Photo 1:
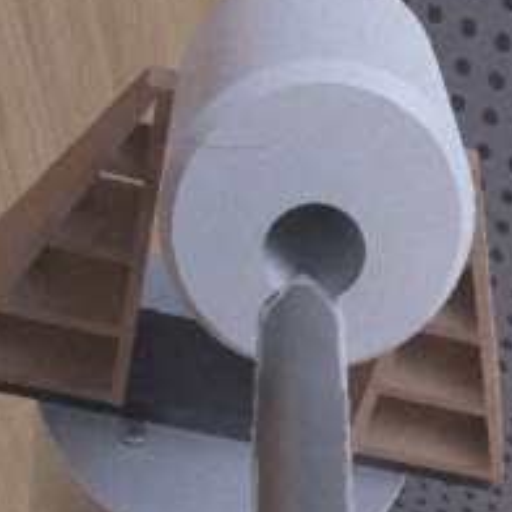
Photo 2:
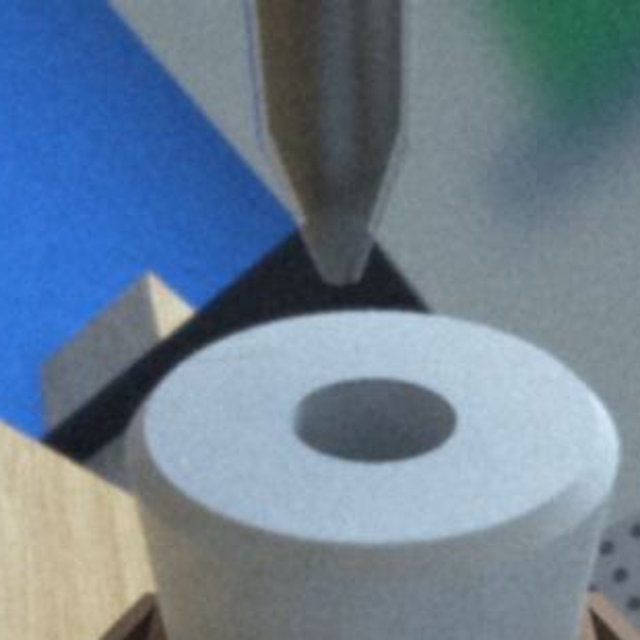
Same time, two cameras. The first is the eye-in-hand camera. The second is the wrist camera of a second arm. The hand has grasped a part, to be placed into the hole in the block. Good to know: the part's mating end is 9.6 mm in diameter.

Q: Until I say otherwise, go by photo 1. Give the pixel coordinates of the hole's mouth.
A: (313, 254)

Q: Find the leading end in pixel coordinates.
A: (300, 283)

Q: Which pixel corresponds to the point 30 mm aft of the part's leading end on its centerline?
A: (301, 446)

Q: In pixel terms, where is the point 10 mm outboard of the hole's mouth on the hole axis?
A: (316, 296)

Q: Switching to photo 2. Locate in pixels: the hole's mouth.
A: (374, 417)

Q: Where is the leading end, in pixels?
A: (341, 277)

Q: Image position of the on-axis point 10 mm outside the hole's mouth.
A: (374, 286)

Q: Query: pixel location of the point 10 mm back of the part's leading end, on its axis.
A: (334, 113)

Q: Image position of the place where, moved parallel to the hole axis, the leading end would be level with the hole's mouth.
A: (344, 409)

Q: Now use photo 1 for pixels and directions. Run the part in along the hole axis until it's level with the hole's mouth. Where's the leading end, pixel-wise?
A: (298, 241)

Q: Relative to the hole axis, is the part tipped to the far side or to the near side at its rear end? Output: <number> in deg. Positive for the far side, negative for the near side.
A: 1

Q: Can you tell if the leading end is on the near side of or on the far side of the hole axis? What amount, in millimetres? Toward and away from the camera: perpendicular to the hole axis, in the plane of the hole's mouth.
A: Near side, 2 mm

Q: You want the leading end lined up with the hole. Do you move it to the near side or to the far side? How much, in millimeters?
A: Far side, 2 mm

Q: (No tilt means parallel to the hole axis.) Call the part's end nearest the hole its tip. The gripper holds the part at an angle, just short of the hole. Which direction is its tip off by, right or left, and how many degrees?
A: Right, 2 degrees

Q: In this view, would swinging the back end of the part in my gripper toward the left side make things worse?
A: Yes
